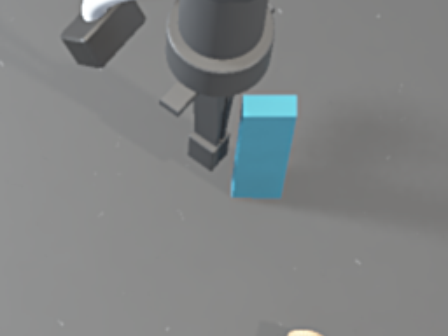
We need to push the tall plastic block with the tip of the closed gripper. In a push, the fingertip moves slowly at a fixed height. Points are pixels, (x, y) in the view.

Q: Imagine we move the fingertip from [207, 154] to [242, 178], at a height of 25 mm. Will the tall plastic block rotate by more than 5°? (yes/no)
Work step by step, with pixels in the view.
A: In the view, it goes mostly right.
The center of mass is at [262, 149]. Projected to the push's height, it's at [259, 169].
The push's line passes below the center of mass.
Pushing right, below the center of mass, turns it counterclockwise.
Answer: yes
